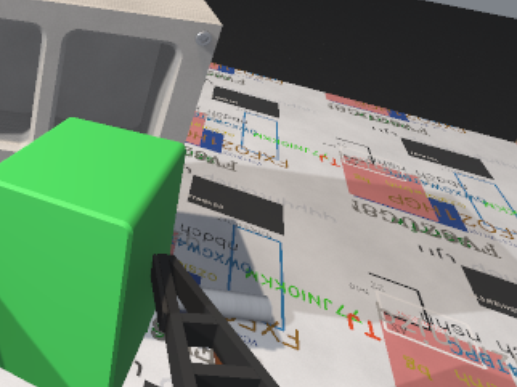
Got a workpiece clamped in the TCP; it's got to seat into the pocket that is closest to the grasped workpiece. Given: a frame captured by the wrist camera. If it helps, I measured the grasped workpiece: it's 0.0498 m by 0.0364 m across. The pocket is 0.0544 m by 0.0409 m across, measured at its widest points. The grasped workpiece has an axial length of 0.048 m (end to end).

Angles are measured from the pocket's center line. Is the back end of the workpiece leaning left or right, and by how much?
Left, 22°
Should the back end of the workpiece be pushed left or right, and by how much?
Right, 22°
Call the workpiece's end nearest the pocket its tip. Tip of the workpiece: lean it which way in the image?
Left
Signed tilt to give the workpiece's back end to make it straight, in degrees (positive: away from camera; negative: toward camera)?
+16°
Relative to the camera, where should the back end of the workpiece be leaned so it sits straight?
Away from the camera
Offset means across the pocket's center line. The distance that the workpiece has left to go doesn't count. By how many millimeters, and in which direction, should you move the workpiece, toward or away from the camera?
6 mm toward the camera
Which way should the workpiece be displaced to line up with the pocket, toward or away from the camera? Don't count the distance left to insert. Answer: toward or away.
toward
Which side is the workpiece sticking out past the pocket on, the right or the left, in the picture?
left
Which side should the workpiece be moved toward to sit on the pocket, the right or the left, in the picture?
right
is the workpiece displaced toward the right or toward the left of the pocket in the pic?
toward the left
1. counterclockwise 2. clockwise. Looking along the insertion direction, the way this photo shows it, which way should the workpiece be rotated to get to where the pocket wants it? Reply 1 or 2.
2
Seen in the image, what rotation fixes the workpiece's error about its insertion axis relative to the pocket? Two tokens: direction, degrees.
clockwise 7
